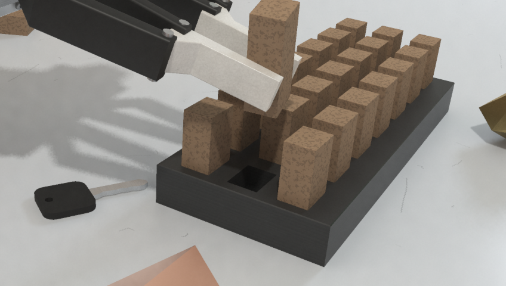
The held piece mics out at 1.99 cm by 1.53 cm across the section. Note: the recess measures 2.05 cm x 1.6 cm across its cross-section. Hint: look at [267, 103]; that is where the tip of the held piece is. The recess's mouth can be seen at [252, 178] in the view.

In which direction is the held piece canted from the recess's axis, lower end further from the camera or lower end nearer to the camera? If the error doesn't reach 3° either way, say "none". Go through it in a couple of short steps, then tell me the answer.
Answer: If it were straight, the held piece would be seen about 67° from end-on
It's seen about 57° from end-on
Its back end leans 67 - 57 = 10° nearer to the camera, so its lower end points further from the camera
=> further

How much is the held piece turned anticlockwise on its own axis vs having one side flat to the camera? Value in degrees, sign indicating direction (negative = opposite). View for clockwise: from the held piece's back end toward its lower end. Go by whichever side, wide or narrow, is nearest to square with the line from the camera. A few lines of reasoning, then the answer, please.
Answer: Across its lower end, its midline runs from [251, 99] to [283, 107]
Square to the camera, that would run from [250, 102] to [284, 105]
So it's rolled about 16° clockwise
=> -16

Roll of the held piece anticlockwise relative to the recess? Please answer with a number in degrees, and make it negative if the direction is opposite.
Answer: +10

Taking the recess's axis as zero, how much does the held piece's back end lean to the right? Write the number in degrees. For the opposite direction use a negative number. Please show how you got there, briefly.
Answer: Lower end at [267, 103]
30 mm back along its center line: [272, 44]
If it were straight, that would be at [273, 39]
The difference has a component of 1.0 px to the left
At about 2.34 px/mm, that's 1.0 / 2.34 = 0.4 mm
Its back end leans asin(0.4 / 30) = 1° that way, so its lower end points to the right
=> -1
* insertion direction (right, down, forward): [-0.08, 0.89, 0.45]
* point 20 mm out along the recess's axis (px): [255, 140]
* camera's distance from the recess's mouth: 32.7 cm
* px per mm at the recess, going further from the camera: 1.0
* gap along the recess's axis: 39.2 mm
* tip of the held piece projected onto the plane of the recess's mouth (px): [259, 179]
